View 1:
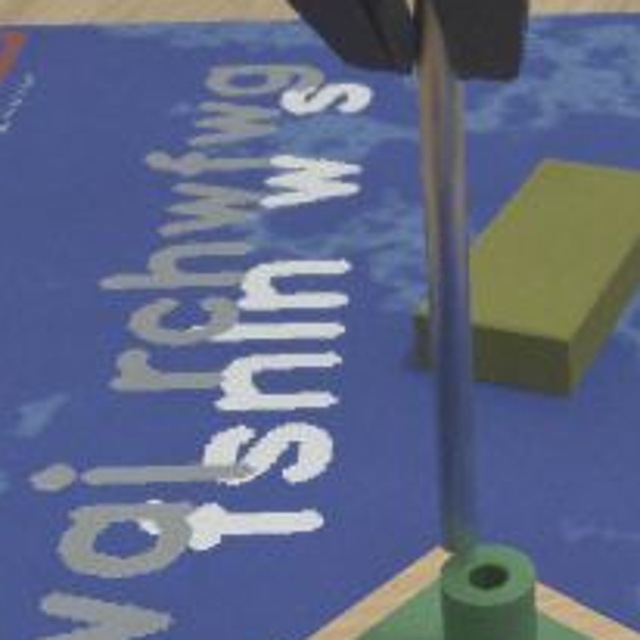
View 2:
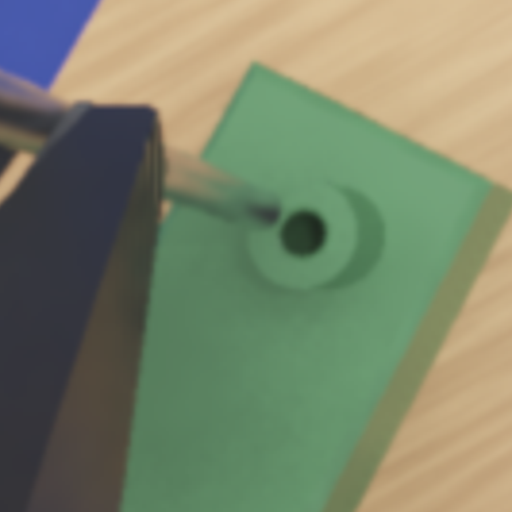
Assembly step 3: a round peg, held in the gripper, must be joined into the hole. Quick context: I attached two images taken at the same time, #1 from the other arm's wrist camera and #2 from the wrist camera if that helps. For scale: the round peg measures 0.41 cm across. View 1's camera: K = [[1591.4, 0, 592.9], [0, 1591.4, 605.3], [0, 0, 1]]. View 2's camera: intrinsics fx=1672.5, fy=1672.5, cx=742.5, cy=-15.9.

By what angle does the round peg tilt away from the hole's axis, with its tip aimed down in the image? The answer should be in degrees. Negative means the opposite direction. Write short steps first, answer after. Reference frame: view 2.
Tip at [260, 209]
50 mm back along its center line: [58, 131]
If it were straight, that would be at [53, 177]
The difference has a component of 46.7 px up in the image
At about 15.35 px/mm, that's 46.7 / 15.35 = 3.0 mm
Its rear end leans asin(3.0 / 50) = 3° that way, so its tip points down in the image
Final answer: +3

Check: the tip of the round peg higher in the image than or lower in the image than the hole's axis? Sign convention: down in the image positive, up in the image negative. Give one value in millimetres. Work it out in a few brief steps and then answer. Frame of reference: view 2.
Tip at [260, 209], hole at [302, 233]
Gap along the axis ≈ 1.9 mm
Pushed straight in, it lands at [265, 210]
Its miss has a component of 23.3 px up in the image
Scale that way ≈ 10.55 px/mm
Offset = 23.3 / 10.55 = 2.2 mm
Final answer: -2.2

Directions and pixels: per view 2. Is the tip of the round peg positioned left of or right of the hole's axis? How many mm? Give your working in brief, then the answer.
Tip at [260, 209], hole at [302, 233]
Gap along the axis ≈ 1.9 mm
Pushed straight in, it lands at [265, 210]
Its miss has a component of 37.7 px left
Scale that way ≈ 10.48 px/mm
Offset = 37.7 / 10.48 = 3.6 mm
Final answer: 3.6 mm left
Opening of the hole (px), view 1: [487, 574]
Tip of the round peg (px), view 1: [459, 543]
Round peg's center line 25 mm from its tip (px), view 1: [450, 334]
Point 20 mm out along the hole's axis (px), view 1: [478, 417]
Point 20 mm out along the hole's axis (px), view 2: [243, 227]
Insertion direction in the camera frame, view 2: [-0.01, 0.17, 0.98]
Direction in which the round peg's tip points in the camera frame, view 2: [-0.02, 0.23, 0.97]
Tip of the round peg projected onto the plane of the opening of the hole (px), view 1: [460, 557]
